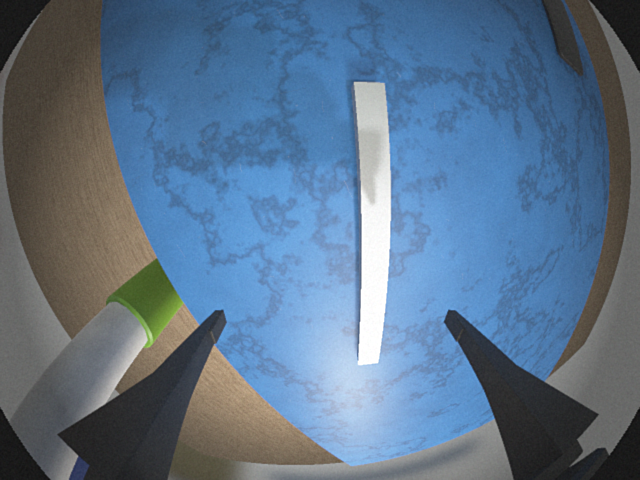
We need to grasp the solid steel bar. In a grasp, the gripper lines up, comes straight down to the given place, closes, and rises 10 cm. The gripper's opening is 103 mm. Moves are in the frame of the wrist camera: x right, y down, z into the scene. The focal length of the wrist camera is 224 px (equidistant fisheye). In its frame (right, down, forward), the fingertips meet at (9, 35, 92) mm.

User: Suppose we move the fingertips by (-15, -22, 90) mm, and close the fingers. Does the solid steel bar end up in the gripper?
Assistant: No
